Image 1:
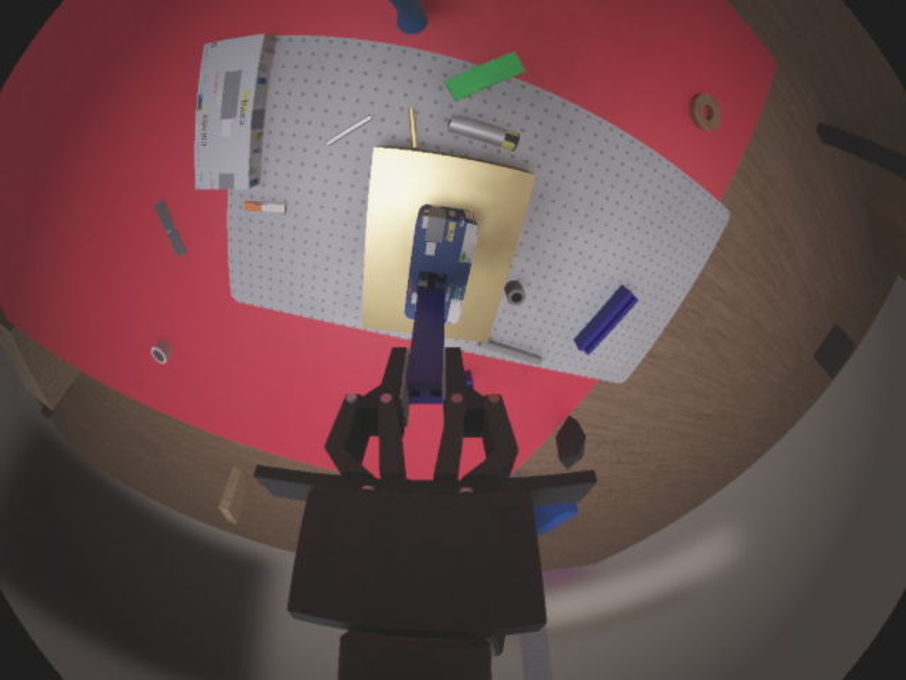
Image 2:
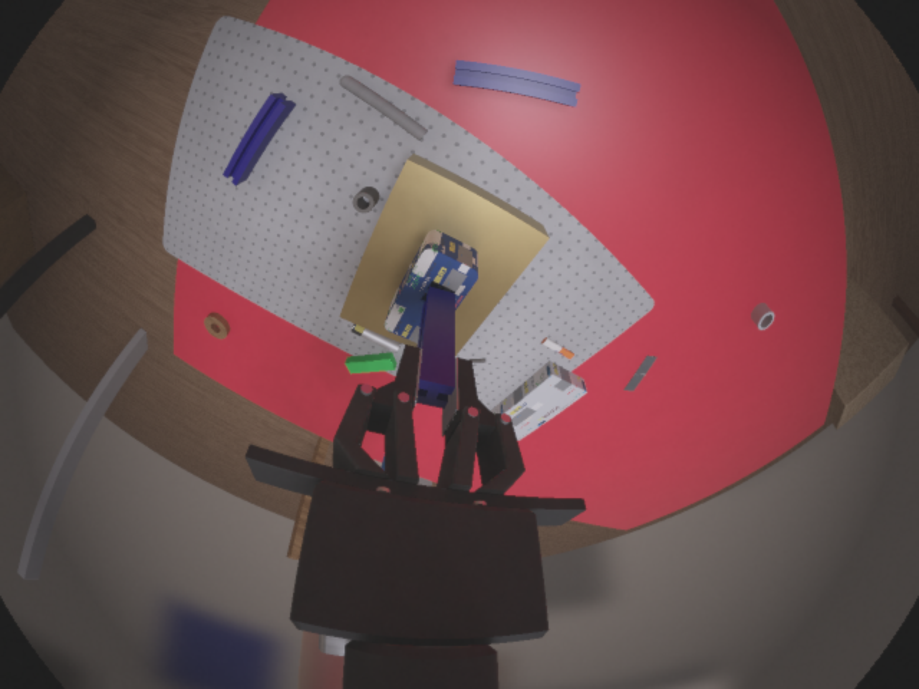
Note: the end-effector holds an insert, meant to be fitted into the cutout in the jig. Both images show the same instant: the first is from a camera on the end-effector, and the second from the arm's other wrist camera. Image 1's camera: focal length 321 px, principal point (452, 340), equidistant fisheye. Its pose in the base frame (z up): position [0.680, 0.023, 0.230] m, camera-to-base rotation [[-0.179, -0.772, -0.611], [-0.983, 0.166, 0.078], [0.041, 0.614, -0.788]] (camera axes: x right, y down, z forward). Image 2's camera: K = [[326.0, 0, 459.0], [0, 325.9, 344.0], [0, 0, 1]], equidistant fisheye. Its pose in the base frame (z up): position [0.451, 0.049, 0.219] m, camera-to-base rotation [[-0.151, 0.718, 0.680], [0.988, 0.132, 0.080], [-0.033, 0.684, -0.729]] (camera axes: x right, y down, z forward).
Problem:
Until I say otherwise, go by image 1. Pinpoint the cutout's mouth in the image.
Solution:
(431, 285)

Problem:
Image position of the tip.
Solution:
(431, 300)

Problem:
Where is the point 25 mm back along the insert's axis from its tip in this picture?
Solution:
(430, 323)

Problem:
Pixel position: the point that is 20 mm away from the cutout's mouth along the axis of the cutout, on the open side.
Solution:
(430, 300)

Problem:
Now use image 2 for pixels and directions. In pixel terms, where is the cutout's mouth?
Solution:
(438, 296)

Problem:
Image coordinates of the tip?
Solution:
(438, 300)

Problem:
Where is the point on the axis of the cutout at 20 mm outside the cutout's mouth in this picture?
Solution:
(435, 314)

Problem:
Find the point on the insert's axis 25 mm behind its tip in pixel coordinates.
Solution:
(436, 324)

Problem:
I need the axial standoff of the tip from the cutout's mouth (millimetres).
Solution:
11.7

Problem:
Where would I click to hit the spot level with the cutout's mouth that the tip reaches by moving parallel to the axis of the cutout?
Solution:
(440, 290)

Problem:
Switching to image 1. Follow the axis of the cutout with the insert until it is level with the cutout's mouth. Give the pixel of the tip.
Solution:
(432, 291)

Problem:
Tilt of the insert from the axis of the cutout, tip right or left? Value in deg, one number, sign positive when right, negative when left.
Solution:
1

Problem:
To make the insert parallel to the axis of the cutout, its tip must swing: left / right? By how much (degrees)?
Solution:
1° left

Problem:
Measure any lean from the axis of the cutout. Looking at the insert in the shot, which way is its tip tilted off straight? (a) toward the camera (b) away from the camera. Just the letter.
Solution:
a

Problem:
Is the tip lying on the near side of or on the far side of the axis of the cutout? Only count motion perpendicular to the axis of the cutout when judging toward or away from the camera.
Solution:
far side

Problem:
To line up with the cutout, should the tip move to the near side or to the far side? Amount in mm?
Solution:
5.1 mm to the near side

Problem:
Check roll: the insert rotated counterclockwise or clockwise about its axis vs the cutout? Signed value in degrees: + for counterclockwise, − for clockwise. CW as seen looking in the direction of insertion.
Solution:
10

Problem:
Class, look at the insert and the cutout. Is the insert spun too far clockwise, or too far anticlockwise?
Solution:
anticlockwise

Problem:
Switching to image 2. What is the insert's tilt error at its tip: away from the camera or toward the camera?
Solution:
The tip is off by 3° away from the camera.

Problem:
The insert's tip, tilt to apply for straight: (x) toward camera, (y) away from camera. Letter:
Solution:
x
